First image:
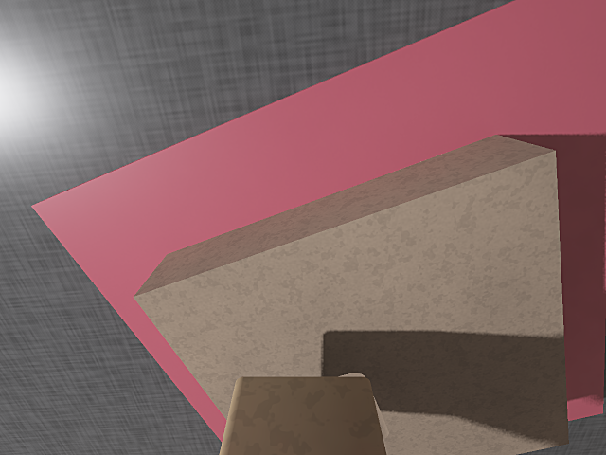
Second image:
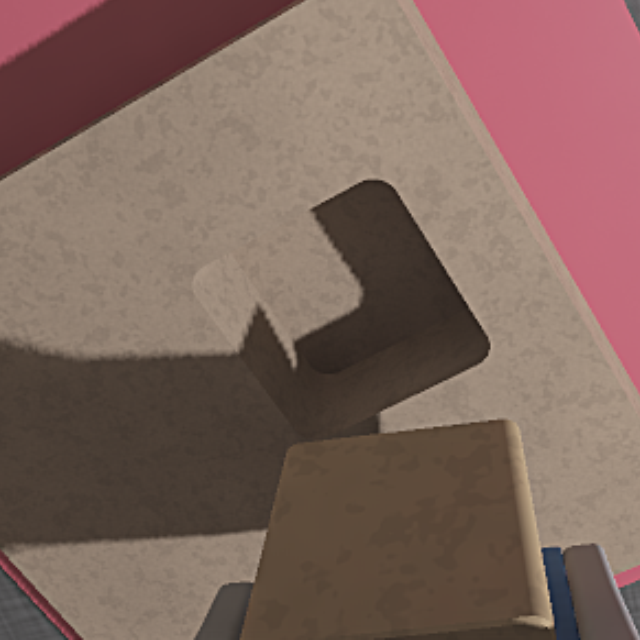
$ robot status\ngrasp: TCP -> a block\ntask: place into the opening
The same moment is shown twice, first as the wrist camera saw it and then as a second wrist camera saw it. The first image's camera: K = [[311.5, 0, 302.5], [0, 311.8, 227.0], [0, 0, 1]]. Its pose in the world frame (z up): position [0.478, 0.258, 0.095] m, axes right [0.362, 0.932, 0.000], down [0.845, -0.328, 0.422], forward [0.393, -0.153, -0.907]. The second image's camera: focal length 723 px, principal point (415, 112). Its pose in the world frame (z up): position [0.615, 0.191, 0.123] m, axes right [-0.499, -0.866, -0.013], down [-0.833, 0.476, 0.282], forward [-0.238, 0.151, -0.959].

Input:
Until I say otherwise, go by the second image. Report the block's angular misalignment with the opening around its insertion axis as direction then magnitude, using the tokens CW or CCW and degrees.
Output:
CW 21

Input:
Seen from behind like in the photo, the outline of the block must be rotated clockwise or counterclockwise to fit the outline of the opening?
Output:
counterclockwise

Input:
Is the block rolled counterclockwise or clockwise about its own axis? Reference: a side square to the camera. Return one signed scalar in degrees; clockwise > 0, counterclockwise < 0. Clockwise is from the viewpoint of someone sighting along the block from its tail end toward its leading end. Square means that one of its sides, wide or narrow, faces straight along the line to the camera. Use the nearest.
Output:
-9

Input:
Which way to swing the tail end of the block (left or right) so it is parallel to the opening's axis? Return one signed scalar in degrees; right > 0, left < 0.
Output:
0

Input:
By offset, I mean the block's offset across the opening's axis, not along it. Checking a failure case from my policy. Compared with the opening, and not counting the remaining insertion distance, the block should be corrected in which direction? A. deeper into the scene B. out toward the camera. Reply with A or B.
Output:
B

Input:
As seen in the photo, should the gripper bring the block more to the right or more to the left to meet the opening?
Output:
It should bring it more to the left.

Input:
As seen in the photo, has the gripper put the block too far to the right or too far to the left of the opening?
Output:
It has put it too far to the right.

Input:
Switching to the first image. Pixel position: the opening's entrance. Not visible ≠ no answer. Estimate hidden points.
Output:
(327, 418)

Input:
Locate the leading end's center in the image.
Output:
(302, 419)

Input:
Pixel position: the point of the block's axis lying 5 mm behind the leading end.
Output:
(302, 441)

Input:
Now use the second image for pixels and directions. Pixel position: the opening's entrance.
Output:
(342, 317)

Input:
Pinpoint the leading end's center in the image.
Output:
(417, 522)

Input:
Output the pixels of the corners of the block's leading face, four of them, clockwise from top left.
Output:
(283, 443), (517, 415), (542, 597), (327, 620)

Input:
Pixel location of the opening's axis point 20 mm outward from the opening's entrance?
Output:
(324, 410)

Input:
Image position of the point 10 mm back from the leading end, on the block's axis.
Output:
(416, 592)

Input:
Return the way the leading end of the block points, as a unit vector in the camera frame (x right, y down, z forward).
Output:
[0.01, -0.28, 0.96]

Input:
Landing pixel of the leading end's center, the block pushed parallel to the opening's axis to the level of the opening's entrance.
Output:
(418, 440)

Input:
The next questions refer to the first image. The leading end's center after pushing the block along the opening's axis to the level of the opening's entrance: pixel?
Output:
(302, 367)

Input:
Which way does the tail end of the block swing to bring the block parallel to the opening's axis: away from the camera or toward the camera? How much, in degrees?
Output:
0 degrees
